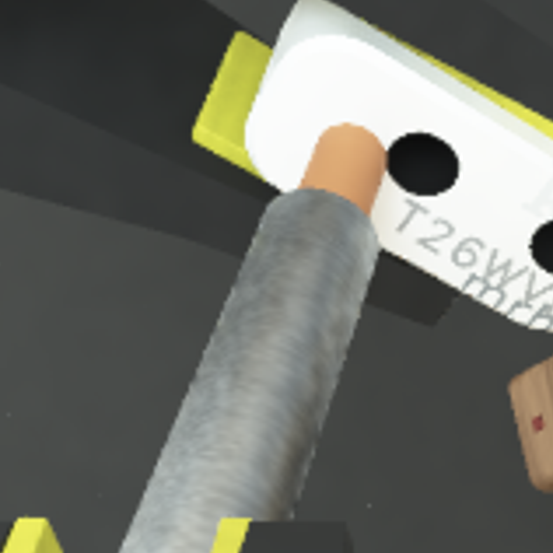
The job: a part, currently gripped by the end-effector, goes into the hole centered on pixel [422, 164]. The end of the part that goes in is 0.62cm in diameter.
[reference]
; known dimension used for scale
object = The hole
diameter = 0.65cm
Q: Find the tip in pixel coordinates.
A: [352, 152]
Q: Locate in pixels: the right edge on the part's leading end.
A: [387, 164]
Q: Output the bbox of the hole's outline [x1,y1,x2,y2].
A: [385, 131, 459, 196]
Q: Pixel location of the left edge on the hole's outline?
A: [386, 154]
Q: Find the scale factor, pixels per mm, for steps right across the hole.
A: 11.7
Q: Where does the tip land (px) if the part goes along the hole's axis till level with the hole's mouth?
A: [353, 150]
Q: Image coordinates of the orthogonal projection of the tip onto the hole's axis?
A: [422, 167]
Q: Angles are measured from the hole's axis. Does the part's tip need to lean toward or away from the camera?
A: It needs to lean away from the camera.
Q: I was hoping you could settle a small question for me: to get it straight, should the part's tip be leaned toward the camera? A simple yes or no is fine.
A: No
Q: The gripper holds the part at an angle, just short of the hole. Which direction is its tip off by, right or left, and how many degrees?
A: Right, 3 degrees
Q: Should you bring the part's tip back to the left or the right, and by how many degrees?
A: The left, 3°
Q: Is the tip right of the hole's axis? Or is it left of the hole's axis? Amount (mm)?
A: left, 6.0 mm
